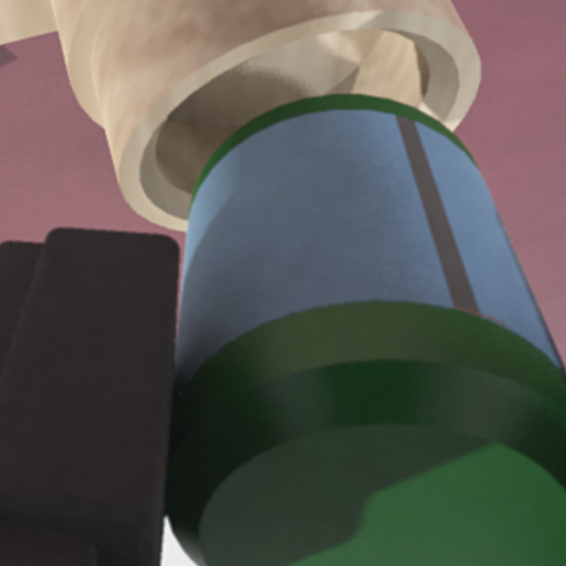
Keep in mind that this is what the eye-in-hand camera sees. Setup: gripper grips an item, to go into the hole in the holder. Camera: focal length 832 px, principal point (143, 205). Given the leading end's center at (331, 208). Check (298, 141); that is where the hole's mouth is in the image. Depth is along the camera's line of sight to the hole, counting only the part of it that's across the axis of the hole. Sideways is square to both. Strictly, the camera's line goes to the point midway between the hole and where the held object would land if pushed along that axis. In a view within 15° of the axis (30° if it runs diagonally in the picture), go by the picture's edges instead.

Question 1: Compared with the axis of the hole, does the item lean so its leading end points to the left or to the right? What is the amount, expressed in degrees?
7 deg right
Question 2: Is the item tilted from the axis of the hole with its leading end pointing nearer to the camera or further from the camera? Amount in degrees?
31 deg further
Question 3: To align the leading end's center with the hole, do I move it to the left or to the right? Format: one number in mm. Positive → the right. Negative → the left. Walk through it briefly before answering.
Leading end at (331, 208), hole at (298, 141)
Gap along the axis ≈ 6.7 mm
Pushed straight in, it lands at (304, 140)
Its miss has a component of 6.9 px to the right
Scale that way ≈ 12.25 px/mm
Offset = 6.9 / 12.25 = 0.6 mm
Final answer: -0.6
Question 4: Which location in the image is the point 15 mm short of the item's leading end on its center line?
(351, 340)
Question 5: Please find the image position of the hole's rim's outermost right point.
(437, 87)
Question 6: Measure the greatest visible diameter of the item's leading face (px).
237
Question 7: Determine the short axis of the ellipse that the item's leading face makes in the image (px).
189
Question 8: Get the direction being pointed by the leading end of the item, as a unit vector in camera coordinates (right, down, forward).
[0.10, -0.57, 0.82]
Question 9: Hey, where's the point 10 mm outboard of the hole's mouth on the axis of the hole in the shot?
(338, 246)
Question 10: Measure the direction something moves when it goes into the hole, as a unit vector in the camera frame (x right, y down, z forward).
[-0.22, -0.85, 0.48]
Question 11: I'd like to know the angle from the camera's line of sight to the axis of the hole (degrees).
61
